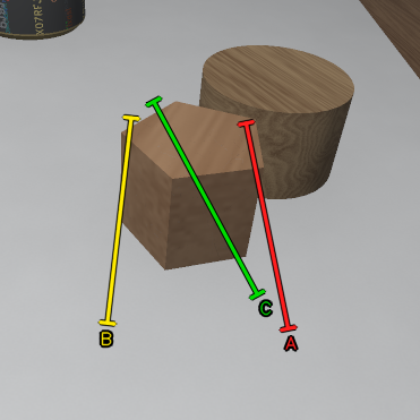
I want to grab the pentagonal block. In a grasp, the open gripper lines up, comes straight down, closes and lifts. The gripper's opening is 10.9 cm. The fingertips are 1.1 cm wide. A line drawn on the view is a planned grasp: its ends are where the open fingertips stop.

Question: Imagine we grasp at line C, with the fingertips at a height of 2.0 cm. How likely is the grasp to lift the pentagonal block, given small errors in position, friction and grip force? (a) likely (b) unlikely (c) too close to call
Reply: a
